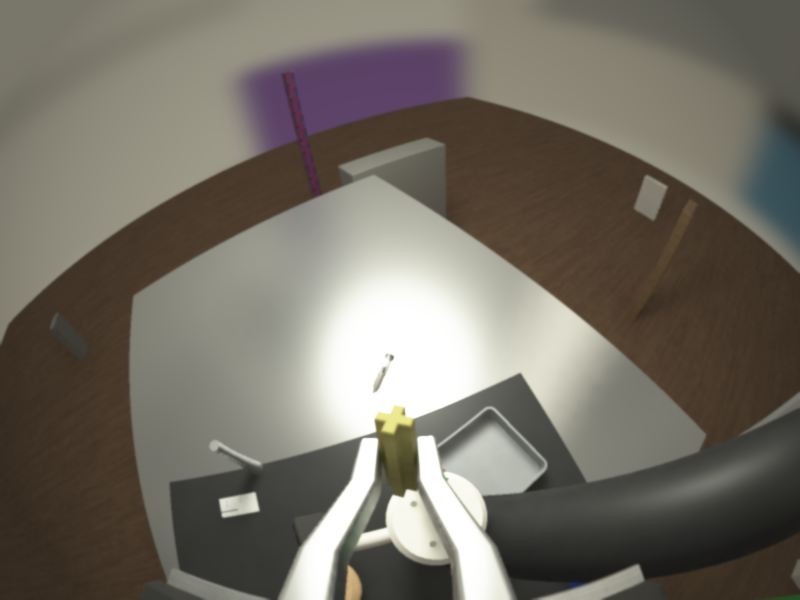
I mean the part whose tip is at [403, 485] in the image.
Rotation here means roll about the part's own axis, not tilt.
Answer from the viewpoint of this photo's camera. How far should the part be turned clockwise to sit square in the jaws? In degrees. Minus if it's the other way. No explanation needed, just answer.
-17
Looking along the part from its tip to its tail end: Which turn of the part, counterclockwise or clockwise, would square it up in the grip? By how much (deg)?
clockwise, 17 degrees
